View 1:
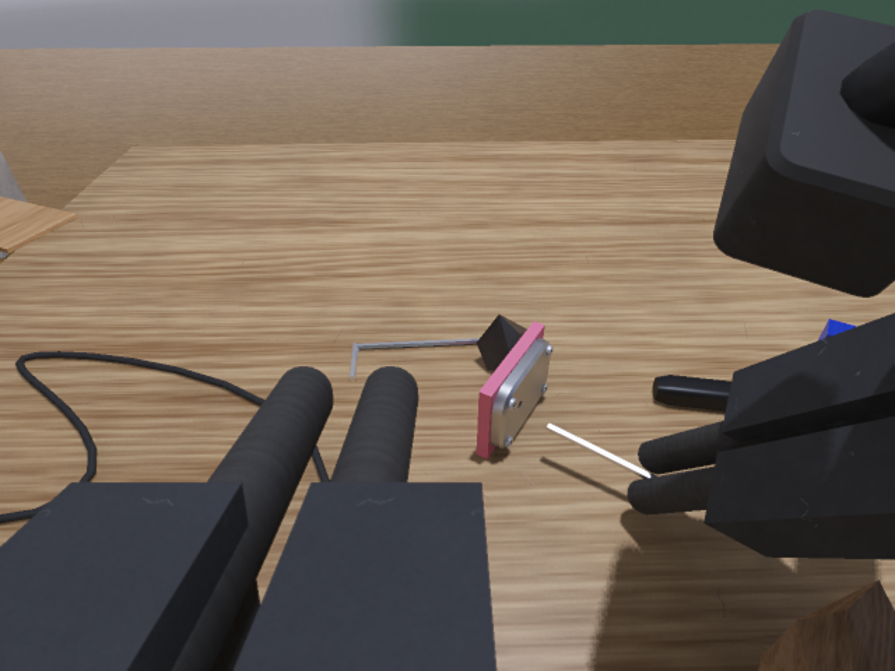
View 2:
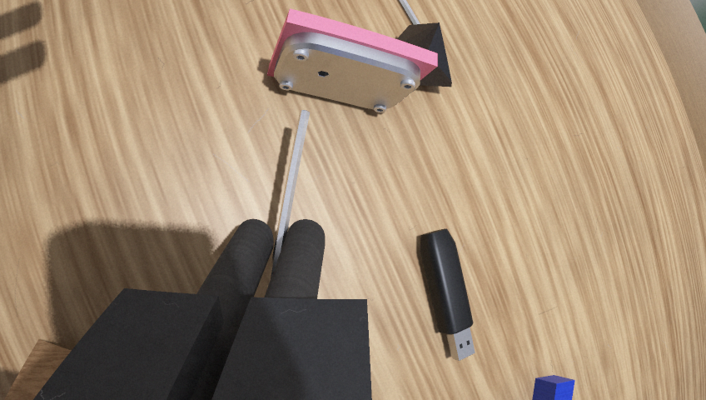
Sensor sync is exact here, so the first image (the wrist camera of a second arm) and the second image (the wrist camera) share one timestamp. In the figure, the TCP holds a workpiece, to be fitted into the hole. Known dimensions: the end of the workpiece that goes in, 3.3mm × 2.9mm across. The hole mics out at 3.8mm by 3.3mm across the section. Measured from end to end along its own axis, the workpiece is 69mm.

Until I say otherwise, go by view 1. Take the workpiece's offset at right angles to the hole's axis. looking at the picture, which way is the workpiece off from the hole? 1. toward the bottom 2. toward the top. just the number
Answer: 1
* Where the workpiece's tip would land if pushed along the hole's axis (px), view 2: (311, 73)
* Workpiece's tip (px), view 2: (305, 111)
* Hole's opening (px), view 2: (323, 74)

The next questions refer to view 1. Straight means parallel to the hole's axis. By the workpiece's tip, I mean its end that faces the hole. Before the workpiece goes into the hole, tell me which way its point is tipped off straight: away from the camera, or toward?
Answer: Toward

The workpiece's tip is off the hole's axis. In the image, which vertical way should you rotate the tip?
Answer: Down
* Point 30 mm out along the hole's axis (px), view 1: (590, 432)
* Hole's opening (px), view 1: (520, 404)
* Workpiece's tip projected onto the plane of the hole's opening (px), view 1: (515, 413)
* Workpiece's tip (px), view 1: (547, 426)
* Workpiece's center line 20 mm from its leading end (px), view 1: (595, 449)
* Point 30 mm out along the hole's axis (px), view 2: (310, 160)

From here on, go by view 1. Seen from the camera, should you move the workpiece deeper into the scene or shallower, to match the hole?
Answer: Deeper

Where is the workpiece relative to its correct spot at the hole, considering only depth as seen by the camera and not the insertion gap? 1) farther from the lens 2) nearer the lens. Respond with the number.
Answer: 2
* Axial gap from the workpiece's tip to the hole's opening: 13.8 mm
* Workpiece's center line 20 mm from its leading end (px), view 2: (293, 171)

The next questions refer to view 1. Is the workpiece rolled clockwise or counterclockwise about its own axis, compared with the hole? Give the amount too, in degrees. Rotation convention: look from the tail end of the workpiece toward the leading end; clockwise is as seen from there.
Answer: Hard to tell from this view: somewhere between 3° counterclockwise and 40° counterclockwise. I'd look again from closer, or from another side.
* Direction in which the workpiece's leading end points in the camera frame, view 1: [-0.84, -0.39, 0.37]

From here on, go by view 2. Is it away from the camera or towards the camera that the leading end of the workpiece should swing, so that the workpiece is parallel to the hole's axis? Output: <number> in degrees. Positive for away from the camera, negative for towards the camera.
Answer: 4

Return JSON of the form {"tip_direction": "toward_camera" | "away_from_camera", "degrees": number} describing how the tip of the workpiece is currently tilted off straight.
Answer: {"tip_direction": "toward_camera", "degrees": 4}

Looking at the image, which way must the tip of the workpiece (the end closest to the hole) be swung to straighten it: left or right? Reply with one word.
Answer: left
